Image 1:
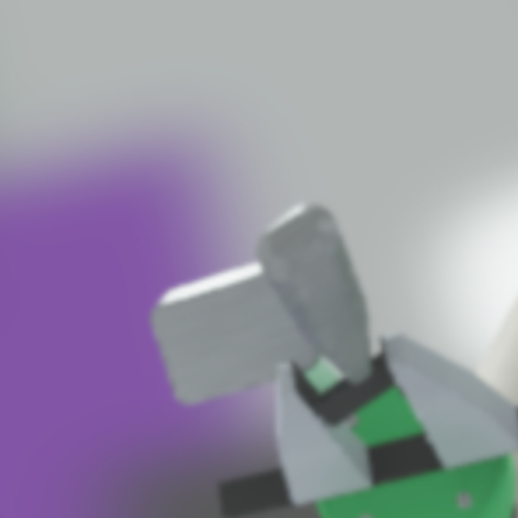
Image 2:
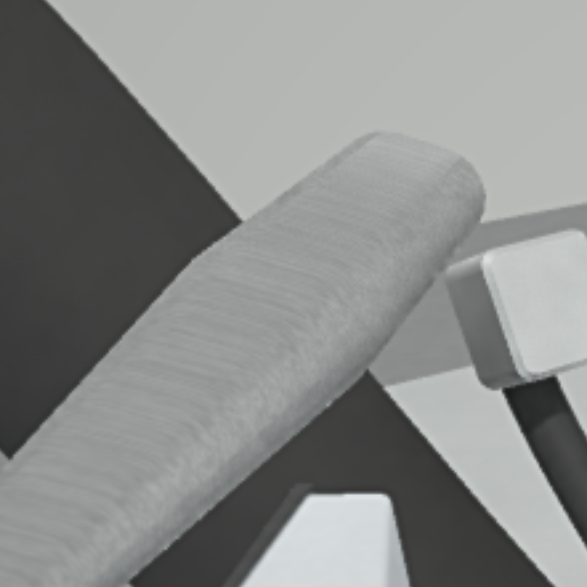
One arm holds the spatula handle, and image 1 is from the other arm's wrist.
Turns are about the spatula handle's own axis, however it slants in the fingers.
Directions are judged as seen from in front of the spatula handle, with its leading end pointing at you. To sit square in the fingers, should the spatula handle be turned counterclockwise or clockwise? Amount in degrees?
Clockwise, 20 degrees

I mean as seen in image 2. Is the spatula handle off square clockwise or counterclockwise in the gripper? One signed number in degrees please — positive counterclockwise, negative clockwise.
-20

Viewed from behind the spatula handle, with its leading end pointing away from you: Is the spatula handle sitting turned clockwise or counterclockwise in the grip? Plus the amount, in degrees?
Clockwise, 20 degrees

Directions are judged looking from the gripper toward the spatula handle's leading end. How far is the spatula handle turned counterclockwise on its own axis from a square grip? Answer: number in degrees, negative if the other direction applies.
-20
